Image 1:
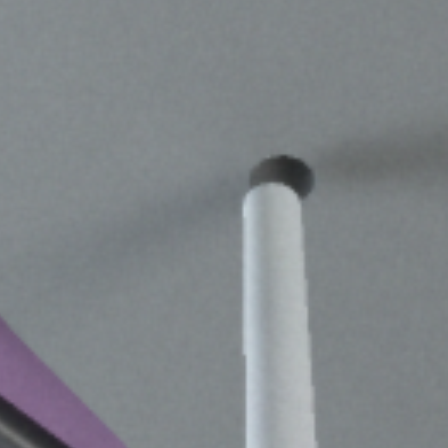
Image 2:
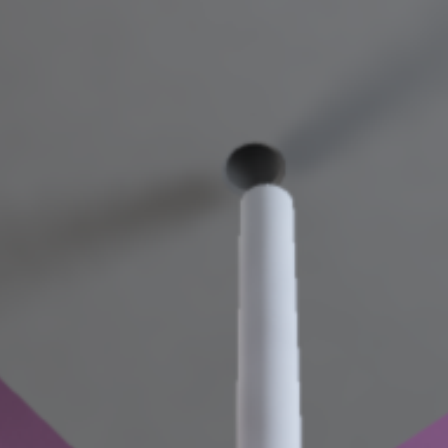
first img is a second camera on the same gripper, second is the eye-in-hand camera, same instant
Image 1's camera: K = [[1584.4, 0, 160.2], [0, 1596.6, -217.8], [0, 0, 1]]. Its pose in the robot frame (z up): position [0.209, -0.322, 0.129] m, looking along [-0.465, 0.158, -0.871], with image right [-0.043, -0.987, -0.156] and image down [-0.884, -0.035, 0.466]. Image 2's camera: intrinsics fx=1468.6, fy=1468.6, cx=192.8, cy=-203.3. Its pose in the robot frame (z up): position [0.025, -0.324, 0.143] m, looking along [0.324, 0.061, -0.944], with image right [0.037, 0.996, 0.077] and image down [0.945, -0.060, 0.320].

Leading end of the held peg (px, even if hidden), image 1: (271, 203)
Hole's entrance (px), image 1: (284, 182)
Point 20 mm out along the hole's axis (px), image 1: (263, 352)
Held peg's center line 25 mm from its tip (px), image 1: (279, 417)
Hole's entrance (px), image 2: (253, 169)
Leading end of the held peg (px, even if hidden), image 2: (266, 202)
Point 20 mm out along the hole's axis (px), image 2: (280, 298)
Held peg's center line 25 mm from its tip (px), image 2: (268, 400)
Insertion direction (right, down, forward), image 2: [-0.08, -0.32, 0.94]
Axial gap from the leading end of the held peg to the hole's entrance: 4.0 mm
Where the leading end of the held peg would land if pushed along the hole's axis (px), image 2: (261, 179)
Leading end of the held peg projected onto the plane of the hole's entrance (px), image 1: (276, 172)
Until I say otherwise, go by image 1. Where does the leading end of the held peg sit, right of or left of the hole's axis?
Left
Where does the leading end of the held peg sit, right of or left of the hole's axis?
Left
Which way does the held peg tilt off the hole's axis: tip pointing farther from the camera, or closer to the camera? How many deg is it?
Farther, 5°
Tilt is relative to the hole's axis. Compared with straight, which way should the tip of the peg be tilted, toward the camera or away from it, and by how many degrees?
Toward the camera, 5°
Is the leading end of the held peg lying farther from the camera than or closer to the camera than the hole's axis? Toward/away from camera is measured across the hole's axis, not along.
Closer
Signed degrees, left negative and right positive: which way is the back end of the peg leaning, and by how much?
+6°
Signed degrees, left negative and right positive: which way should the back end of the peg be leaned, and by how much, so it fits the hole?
-6°
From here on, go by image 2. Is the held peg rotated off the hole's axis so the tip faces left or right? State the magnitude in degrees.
Right, 7°
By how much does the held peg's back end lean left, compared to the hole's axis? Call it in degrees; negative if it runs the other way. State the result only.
7
